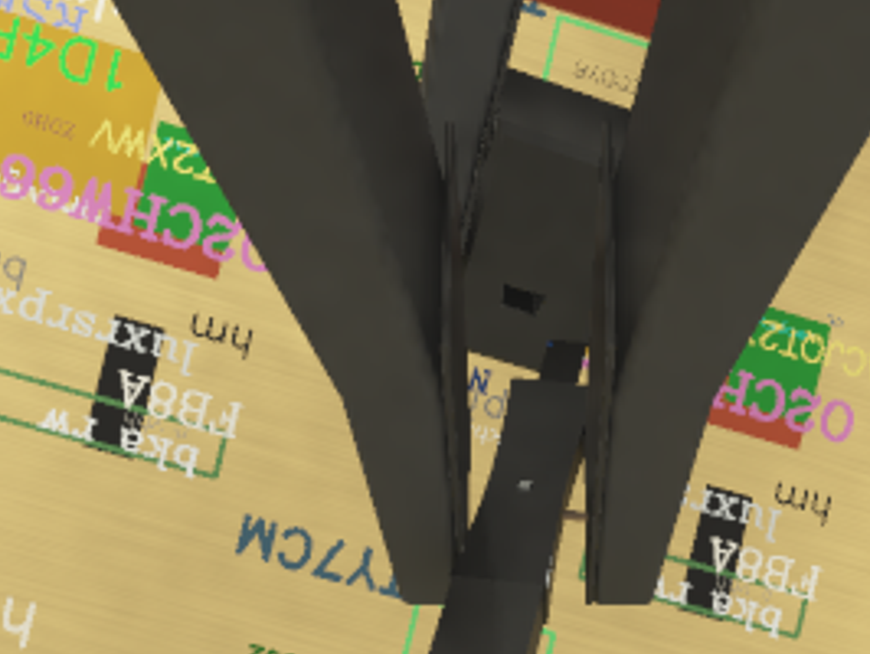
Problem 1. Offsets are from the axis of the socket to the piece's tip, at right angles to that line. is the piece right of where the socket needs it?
yes

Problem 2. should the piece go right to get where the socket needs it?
no

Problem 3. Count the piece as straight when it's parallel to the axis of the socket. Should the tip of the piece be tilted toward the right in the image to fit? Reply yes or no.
no

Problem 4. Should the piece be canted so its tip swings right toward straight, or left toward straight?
Left

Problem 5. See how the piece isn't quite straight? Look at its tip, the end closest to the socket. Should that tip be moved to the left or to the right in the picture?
Left

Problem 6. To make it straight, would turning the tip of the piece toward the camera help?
No

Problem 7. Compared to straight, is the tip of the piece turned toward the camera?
Yes

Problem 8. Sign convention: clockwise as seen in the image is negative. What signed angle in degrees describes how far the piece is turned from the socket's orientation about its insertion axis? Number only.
17
